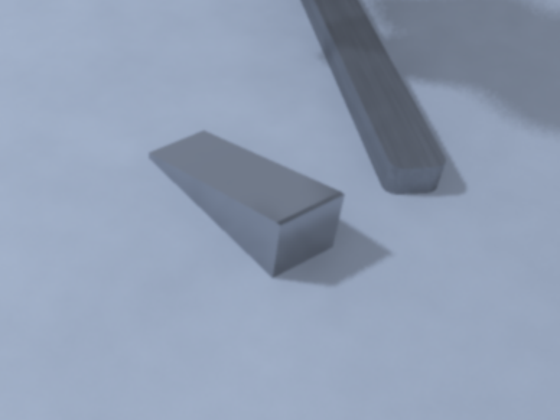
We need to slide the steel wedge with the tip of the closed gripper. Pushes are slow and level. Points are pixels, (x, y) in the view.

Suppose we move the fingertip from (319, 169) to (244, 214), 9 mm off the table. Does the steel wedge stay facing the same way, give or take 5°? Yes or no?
No
